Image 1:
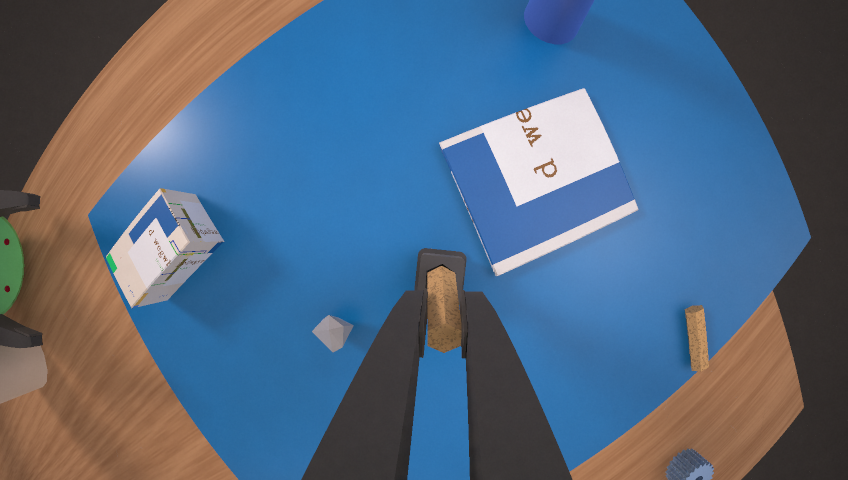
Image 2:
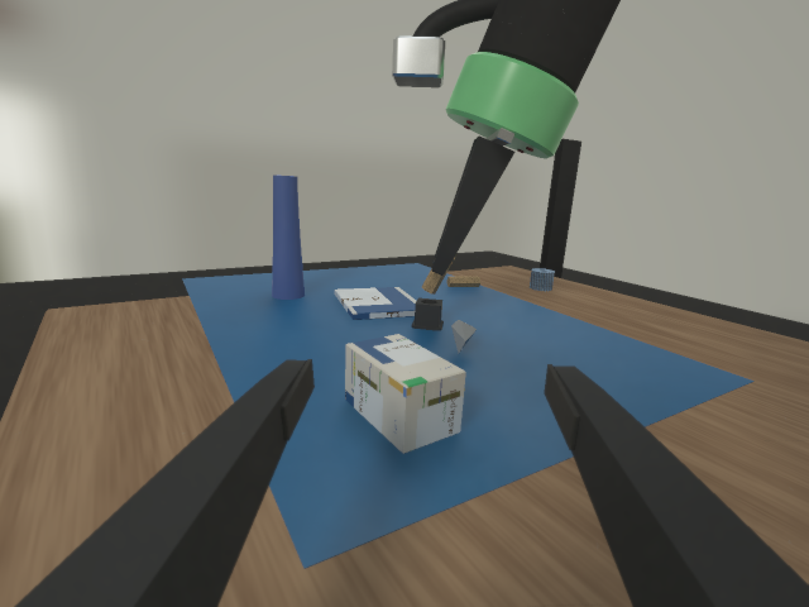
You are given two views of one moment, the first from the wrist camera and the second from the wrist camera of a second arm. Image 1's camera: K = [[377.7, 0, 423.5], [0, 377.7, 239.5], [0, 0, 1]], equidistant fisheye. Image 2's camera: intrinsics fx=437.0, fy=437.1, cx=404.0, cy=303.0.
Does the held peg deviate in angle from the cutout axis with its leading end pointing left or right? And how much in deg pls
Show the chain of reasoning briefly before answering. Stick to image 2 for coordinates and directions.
Leading end at (428, 290)
10 mm back along its center line: (434, 279)
If it were straight, that would be at (428, 277)
The difference has a component of 5.6 px right
At about 1.33 px/mm, that's 5.6 / 1.33 = 4.2 mm
Its rear end leans asin(4.2 / 10) = 25° that way, so its leading end points left
Final answer: Left, 25 deg

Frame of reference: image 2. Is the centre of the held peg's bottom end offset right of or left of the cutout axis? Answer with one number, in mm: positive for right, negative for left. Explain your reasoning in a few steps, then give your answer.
Leading end at (428, 290), cutout at (429, 301)
Gap along the axis ≈ 8.6 mm
Pushed straight in, it lands at (427, 301)
Its miss has a component of 1.9 px left
Scale that way ≈ 1.31 px/mm
Offset = 1.9 / 1.31 = 1.5 mm
Final answer: -1.5
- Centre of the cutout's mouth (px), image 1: (440, 280)
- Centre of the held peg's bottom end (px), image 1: (441, 279)
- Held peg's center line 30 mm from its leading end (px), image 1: (444, 329)
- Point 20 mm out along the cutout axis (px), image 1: (441, 287)
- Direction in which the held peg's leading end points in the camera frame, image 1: [0.01, -0.42, 0.91]
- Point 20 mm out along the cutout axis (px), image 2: (431, 276)
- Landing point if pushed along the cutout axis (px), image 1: (440, 277)

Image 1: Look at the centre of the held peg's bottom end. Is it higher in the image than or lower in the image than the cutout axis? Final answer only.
Higher

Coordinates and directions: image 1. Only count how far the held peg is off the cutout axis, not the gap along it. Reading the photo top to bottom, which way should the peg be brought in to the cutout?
Toward the bottom
